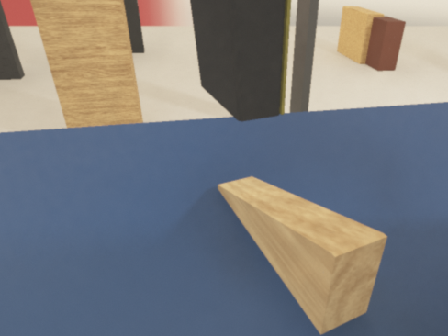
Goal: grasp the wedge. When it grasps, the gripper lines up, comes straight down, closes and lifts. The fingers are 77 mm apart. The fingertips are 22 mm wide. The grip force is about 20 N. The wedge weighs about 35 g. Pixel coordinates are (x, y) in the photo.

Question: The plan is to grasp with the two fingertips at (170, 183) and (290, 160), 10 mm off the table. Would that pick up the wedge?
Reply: No
